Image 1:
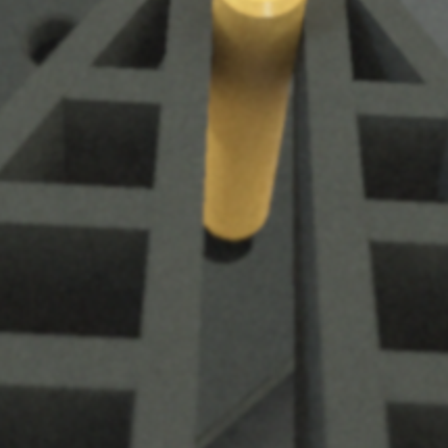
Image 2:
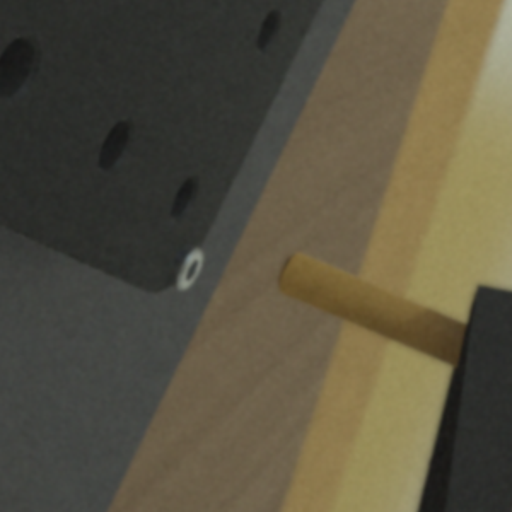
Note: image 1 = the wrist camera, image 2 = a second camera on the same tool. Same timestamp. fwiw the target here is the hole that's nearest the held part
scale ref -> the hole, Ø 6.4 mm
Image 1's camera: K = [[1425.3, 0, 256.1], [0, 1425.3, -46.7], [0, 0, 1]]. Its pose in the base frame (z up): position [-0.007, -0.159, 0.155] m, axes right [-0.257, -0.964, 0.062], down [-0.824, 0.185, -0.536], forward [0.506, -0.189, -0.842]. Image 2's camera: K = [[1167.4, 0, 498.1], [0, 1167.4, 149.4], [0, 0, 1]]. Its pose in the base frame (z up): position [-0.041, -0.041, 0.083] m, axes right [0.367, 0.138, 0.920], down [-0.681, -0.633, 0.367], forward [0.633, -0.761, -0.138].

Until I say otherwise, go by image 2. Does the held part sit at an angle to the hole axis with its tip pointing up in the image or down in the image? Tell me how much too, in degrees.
0.0 deg
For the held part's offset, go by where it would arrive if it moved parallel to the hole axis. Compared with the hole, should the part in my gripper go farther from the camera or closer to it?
It should go farther from the camera.
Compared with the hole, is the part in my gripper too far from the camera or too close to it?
It's too close to the camera.
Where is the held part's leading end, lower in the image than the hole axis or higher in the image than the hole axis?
lower
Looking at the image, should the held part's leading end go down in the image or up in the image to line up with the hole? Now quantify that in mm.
up, 3.7 mm
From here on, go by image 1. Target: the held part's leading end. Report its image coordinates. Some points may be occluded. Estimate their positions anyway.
(232, 208)
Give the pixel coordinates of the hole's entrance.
(223, 231)
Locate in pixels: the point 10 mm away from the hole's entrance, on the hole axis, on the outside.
(228, 191)
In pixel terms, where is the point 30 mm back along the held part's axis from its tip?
(254, 38)
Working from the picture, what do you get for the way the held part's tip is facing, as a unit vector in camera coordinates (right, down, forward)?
[-0.06, 0.54, 0.84]
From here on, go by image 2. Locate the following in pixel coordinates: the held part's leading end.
(285, 270)
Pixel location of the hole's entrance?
(185, 198)
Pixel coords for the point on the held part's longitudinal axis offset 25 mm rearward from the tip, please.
(454, 342)
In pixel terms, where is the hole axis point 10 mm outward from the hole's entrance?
(248, 225)
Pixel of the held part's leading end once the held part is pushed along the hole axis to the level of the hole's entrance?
(164, 219)
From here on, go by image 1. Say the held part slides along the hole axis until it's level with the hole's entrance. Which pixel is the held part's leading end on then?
(223, 282)
